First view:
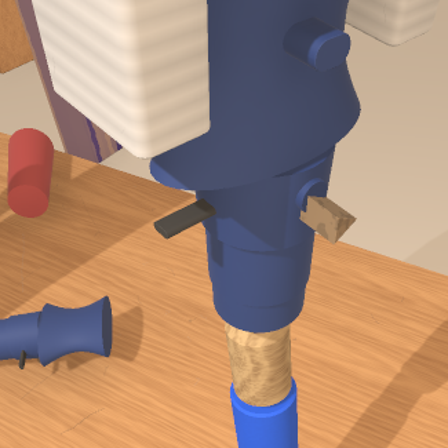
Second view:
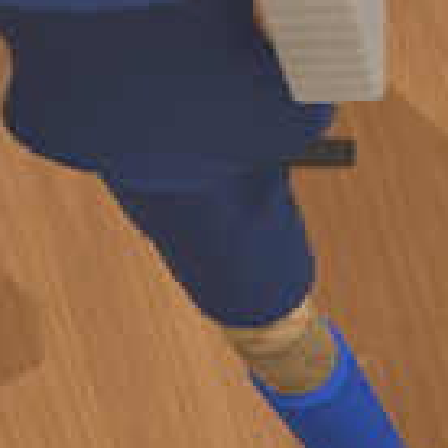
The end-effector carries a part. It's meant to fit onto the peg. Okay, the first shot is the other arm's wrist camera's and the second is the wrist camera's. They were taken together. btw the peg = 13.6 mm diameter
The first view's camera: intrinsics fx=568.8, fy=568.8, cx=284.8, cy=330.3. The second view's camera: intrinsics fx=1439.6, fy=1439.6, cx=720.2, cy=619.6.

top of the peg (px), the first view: (256, 316)
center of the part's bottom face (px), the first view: (258, 298)
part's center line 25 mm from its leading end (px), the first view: (261, 195)
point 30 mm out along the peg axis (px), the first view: (245, 189)
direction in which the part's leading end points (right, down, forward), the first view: [-0.05, 0.62, 0.78]
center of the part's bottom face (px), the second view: (250, 271)
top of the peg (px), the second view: (258, 302)
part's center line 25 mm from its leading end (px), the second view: (198, 166)
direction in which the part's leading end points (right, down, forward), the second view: [-0.06, 0.27, 0.96]
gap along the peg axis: 6.7 mm
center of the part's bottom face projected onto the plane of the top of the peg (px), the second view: (262, 289)
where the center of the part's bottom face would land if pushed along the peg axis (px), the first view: (260, 322)

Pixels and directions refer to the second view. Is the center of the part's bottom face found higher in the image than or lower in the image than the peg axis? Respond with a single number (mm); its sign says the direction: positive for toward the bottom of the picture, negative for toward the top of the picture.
-1.9

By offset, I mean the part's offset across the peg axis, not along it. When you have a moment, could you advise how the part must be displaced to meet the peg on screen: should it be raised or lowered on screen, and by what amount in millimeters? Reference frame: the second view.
Lowered, 1.9 mm

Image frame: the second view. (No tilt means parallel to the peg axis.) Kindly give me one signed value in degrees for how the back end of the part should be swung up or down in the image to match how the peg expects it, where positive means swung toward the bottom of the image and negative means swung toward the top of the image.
+7°

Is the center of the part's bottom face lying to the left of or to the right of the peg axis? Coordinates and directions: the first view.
right
